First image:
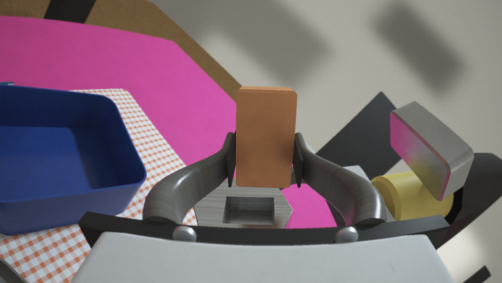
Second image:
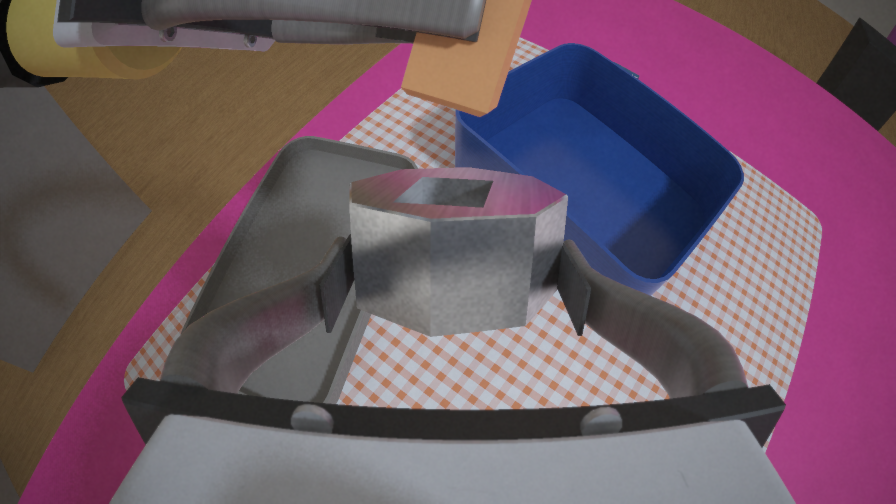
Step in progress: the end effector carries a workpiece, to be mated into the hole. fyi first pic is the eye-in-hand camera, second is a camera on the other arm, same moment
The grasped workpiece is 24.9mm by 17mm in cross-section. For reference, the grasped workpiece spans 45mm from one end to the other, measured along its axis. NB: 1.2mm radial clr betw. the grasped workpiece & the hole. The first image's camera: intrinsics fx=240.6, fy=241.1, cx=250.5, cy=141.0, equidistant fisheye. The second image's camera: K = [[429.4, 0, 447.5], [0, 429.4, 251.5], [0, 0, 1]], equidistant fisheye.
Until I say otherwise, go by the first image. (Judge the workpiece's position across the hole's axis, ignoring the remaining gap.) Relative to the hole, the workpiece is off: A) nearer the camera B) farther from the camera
B

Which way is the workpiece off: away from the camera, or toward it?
away

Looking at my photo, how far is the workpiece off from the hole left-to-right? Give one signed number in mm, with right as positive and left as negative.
+6.8 mm

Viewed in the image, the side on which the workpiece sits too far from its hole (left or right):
Right

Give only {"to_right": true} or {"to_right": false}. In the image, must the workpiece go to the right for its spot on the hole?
{"to_right": false}

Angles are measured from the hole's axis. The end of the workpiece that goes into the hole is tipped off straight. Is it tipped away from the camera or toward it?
toward

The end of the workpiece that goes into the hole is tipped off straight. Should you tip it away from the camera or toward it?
away

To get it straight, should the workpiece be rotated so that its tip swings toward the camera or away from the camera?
Away from the camera
